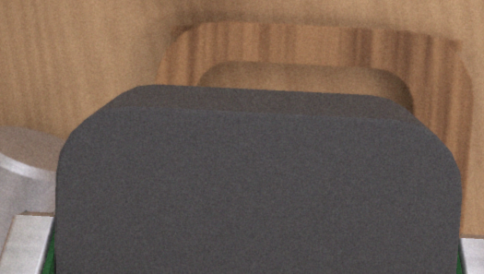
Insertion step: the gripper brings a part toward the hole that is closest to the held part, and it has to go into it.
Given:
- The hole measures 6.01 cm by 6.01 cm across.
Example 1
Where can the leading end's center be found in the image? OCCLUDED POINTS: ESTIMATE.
x=255, y=250
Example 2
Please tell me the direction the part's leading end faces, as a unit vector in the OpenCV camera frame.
[0.01, -0.10, 1.00]
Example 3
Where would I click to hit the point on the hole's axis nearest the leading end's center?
x=301, y=270
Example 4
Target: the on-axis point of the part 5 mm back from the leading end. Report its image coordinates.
x=254, y=261
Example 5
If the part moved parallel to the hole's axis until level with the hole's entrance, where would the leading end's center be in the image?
x=268, y=160
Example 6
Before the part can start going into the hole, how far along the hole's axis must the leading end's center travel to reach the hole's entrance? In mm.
64 mm
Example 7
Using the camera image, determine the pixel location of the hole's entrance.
x=299, y=173
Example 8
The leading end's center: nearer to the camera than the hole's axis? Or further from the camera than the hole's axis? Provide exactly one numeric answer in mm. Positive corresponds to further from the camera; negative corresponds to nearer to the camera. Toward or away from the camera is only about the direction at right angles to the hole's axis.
-3
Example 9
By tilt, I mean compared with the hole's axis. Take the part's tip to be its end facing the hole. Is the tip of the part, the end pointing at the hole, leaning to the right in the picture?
No
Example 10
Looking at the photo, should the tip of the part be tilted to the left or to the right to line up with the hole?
To the right.
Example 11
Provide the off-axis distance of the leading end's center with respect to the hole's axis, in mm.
9
